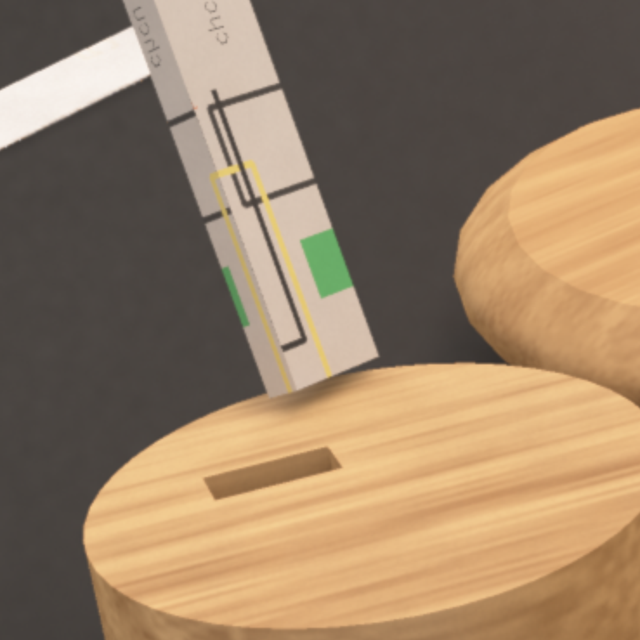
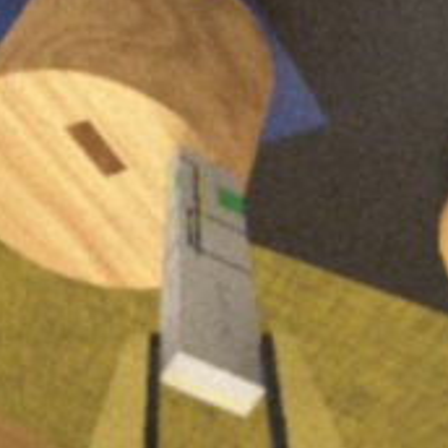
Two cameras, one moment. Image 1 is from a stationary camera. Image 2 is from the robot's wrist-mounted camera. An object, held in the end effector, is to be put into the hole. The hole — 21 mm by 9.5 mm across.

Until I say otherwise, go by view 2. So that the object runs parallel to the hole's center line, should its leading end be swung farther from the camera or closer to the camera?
Closer
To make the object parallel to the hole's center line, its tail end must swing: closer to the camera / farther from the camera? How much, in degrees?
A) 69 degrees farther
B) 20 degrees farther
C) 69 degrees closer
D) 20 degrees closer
B
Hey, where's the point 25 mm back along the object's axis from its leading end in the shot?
[204, 216]
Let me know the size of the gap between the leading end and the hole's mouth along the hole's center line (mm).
2.3
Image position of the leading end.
[202, 170]
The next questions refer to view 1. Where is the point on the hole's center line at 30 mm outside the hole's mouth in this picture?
[240, 298]
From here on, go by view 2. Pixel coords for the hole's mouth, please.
[96, 149]
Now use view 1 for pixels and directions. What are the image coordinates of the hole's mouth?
[272, 473]
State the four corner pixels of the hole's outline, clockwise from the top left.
[202, 477], [327, 446], [343, 468], [215, 500]
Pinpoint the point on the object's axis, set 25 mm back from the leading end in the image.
[273, 237]
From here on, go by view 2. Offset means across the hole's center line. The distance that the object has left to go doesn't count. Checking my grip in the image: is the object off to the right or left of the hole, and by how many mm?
Right, 30.0 mm
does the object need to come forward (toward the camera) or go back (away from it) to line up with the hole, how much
back, 10.3 mm
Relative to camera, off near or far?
Near
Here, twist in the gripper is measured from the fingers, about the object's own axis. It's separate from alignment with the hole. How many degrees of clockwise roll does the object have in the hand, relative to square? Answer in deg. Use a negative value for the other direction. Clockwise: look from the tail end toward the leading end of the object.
+28
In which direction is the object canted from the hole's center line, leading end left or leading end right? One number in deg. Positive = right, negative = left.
-8
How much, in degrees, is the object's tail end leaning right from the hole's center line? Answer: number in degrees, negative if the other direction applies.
+8
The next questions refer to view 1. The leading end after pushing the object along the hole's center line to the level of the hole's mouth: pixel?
[326, 389]
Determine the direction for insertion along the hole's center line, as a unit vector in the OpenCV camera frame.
[0.15, 0.90, 0.41]
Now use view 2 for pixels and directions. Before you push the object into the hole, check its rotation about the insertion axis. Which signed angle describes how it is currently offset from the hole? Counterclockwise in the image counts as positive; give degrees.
+31°
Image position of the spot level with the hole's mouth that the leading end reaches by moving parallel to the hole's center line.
[204, 164]
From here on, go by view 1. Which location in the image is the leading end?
[324, 377]
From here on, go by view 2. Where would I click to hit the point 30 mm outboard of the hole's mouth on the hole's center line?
[61, 224]
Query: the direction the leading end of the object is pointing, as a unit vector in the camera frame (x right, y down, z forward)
[-0.01, -0.44, 0.90]
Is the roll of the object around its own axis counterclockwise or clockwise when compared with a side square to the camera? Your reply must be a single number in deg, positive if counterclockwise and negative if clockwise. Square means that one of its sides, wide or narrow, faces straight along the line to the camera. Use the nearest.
-32
